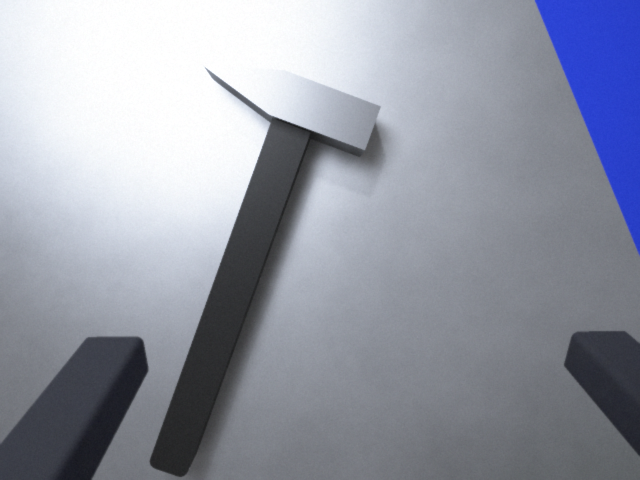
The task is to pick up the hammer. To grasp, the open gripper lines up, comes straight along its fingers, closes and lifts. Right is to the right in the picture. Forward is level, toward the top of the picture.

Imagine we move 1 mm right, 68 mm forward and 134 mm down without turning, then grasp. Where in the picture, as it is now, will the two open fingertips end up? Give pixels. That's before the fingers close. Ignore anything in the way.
[246, 144] and [419, 143]

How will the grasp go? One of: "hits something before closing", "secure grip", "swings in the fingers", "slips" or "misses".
secure grip

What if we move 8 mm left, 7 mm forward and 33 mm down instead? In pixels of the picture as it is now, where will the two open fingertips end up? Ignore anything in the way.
[162, 292] and [471, 289]

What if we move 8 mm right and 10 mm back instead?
[185, 395] and [597, 389]
